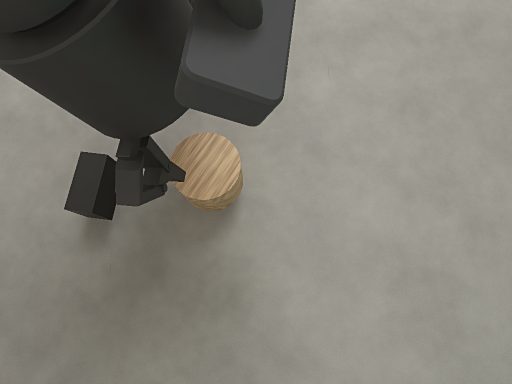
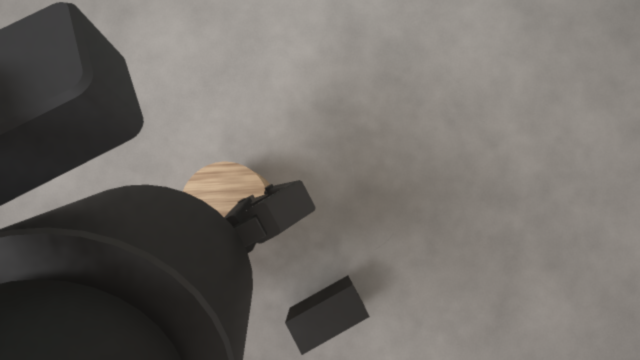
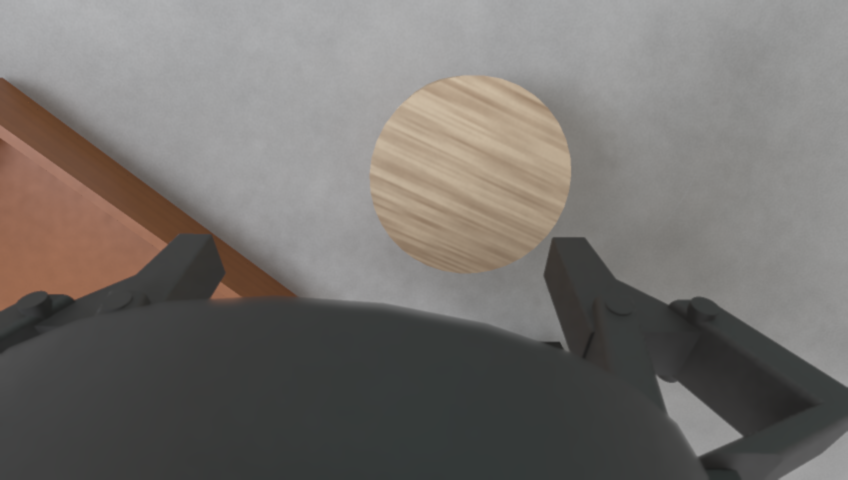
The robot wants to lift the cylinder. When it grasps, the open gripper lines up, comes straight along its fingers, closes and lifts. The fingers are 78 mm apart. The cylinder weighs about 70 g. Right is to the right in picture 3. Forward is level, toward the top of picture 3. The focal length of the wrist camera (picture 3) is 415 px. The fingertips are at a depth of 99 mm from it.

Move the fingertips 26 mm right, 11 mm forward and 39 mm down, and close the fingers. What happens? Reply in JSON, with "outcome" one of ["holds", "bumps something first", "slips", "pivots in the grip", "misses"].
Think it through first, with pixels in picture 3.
Open fingertips: (353, 173) and (601, 175)
Their height above the table: 33 mm
Way in: clear.
The fingers overlap it by 14 mm from their tips.
Width at the pads: 57 mm
Once gripped, the pads press on it head-on.
Weight: about 70 g
Center of mass: (463, 167)
The pads can hold that.
Answer: {"outcome": "holds"}
